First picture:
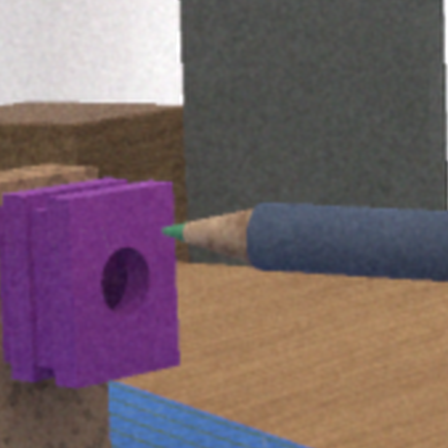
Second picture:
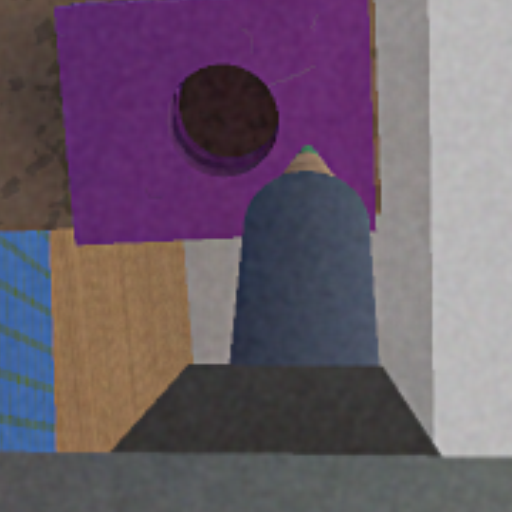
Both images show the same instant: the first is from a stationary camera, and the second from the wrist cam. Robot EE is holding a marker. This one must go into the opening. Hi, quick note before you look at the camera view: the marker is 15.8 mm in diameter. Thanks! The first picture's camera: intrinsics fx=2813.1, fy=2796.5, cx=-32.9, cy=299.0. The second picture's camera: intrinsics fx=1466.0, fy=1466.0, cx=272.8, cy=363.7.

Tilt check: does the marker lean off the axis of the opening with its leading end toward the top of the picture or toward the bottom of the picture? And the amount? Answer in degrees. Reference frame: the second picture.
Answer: Up, 15°
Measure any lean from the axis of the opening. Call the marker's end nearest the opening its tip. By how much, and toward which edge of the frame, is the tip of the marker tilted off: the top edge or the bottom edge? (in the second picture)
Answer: 15° toward the top edge
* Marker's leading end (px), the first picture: (163, 231)
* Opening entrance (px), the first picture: (125, 281)
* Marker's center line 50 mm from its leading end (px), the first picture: (358, 241)
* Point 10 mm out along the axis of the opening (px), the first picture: (156, 284)
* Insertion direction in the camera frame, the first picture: [-0.67, -0.08, 0.74]
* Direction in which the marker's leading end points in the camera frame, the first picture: [-0.84, -0.06, 0.54]
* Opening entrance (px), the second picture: (223, 121)
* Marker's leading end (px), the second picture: (307, 150)
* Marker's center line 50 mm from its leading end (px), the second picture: (305, 324)
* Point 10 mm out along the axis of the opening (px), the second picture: (219, 129)
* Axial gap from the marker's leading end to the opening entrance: 9.8 mm
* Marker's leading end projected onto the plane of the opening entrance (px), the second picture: (307, 141)
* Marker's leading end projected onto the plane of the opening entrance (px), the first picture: (134, 228)
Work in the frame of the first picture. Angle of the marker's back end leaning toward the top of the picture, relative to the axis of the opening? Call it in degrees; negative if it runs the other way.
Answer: 2
